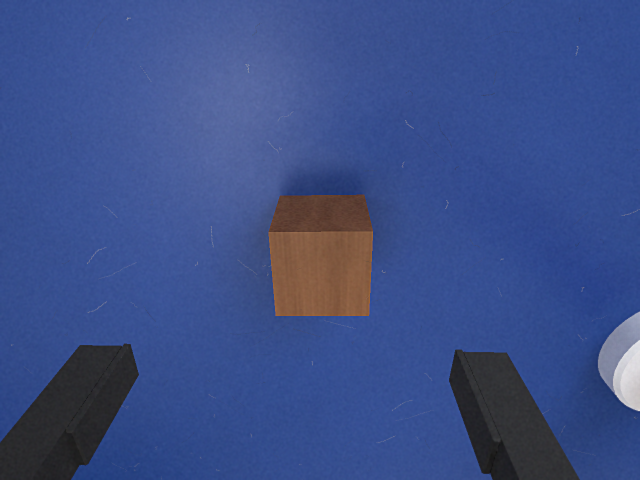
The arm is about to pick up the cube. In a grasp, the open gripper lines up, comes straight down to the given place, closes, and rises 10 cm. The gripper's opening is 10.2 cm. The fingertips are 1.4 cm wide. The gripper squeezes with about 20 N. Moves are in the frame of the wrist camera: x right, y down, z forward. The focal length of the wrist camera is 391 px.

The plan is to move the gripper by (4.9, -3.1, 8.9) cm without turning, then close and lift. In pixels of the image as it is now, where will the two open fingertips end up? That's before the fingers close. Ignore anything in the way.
(300, 253) and (486, 256)

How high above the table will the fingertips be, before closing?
3.0 cm

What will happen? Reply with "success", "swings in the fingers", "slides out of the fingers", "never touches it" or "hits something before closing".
hits something before closing
